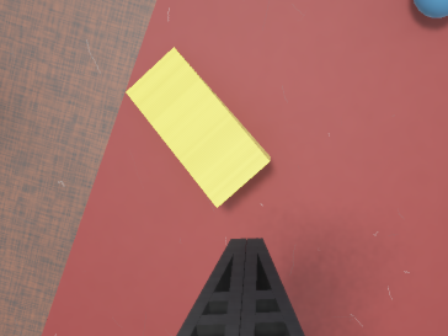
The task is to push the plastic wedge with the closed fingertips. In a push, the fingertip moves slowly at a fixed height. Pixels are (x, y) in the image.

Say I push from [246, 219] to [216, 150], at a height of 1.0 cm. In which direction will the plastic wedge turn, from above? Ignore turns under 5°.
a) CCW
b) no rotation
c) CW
b
